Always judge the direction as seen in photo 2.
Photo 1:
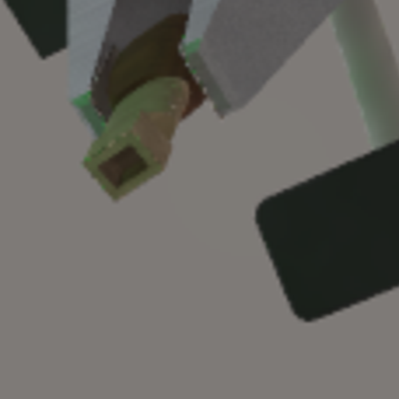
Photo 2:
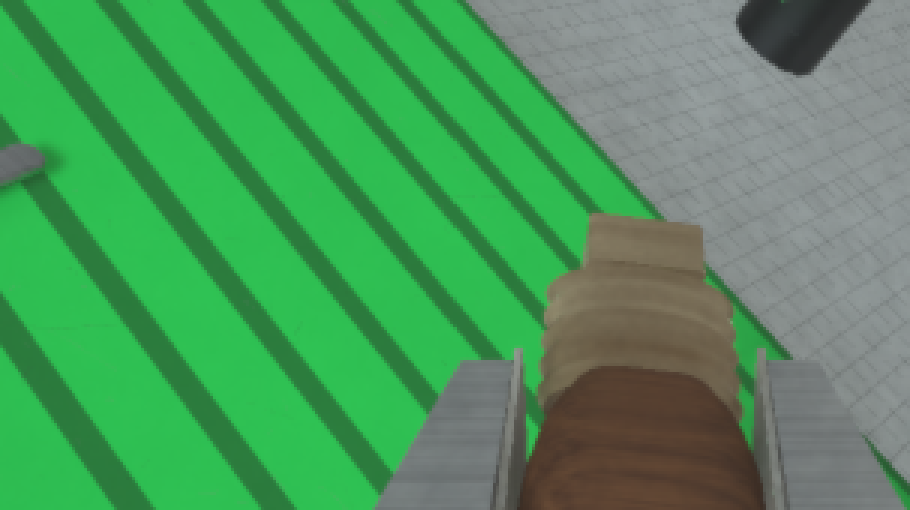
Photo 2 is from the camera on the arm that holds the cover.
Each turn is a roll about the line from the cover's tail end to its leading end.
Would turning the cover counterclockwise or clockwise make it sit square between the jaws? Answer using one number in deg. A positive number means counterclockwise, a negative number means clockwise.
+8
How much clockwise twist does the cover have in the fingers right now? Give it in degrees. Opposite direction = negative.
+8
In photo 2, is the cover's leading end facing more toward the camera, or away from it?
Away
